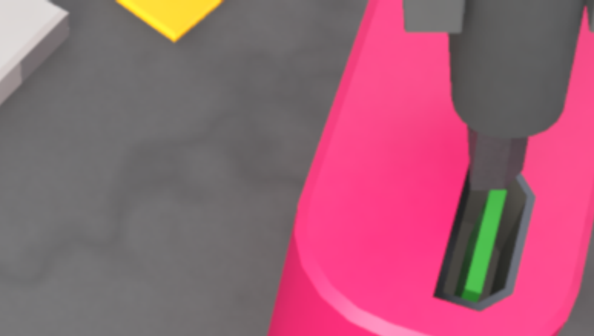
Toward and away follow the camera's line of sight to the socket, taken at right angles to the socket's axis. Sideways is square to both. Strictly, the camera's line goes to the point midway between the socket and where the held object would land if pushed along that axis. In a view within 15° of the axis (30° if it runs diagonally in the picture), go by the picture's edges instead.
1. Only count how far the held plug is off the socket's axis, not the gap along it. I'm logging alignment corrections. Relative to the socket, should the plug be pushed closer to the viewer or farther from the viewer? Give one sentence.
It should be pushed closer to the viewer.
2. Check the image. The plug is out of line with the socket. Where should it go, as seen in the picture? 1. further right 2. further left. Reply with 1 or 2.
1
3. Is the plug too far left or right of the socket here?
left
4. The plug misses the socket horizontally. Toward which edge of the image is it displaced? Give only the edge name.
left
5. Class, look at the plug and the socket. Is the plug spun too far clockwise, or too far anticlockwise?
anticlockwise
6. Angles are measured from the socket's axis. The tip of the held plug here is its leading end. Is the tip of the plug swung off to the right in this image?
Yes.
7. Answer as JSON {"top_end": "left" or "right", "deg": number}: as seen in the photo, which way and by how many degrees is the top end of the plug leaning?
{"top_end": "left", "deg": 10}
